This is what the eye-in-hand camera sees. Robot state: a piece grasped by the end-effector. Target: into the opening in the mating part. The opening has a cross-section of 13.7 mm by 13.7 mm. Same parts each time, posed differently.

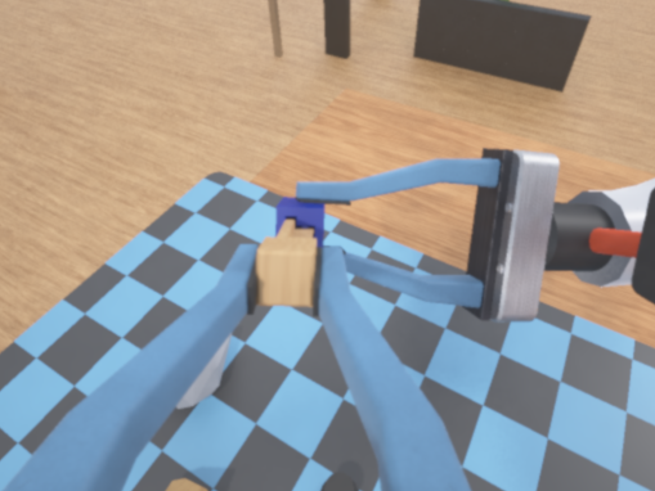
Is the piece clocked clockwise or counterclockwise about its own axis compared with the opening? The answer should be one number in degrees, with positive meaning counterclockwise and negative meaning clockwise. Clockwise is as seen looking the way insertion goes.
0.0
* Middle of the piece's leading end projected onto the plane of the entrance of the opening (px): (299,231)

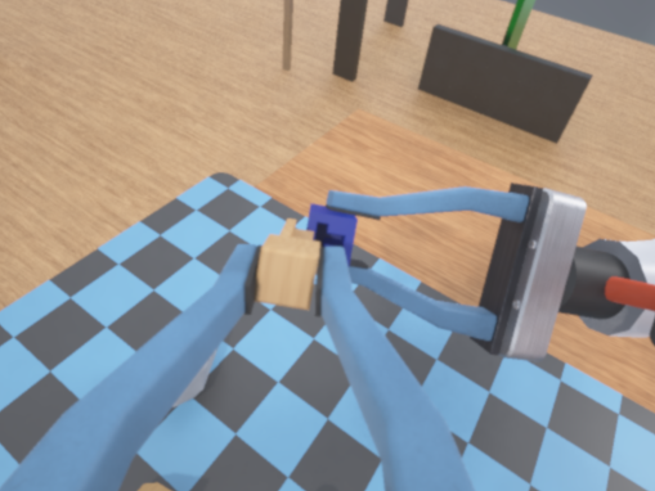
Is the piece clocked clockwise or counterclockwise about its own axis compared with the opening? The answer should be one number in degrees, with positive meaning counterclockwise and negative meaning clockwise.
0.3
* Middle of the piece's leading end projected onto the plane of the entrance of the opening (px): (299,233)

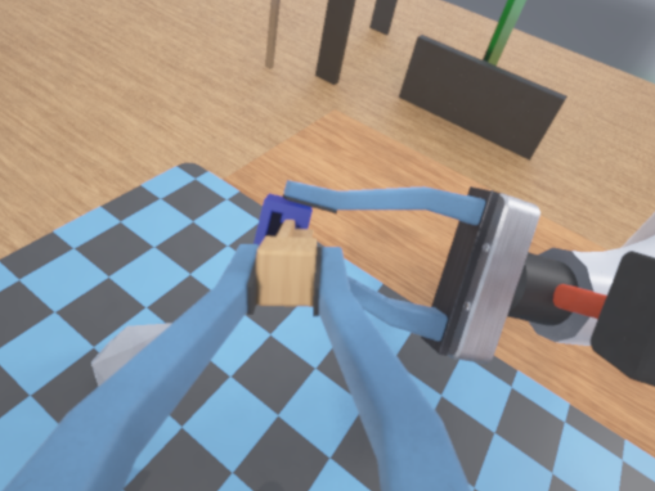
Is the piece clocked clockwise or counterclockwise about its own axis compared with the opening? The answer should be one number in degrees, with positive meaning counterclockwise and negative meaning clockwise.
12.0
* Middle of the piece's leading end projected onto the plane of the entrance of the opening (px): (299,233)

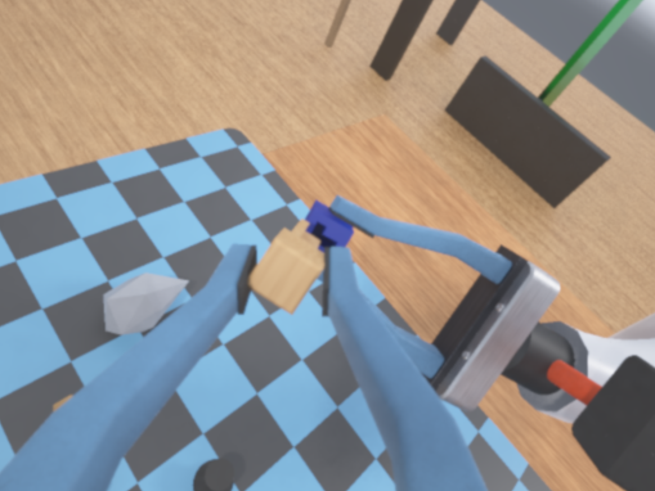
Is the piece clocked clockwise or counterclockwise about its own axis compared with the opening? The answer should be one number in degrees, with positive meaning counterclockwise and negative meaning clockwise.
-3.3
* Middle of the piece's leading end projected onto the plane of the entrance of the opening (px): (307,231)

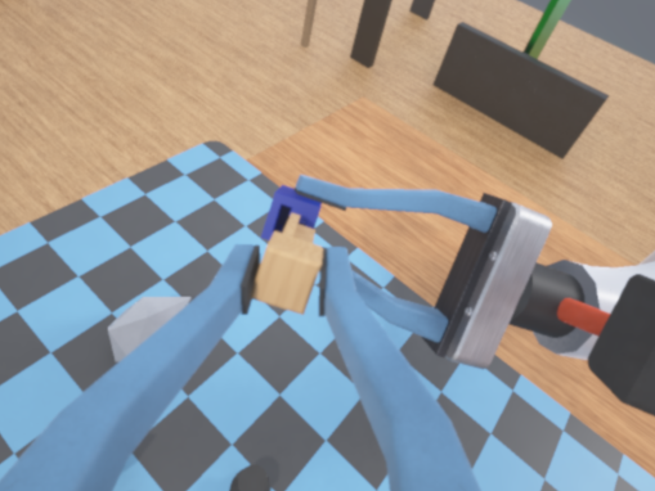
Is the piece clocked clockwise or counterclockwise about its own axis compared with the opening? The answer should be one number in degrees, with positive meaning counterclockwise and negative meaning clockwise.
-0.7
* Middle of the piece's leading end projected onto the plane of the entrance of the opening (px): (301,226)
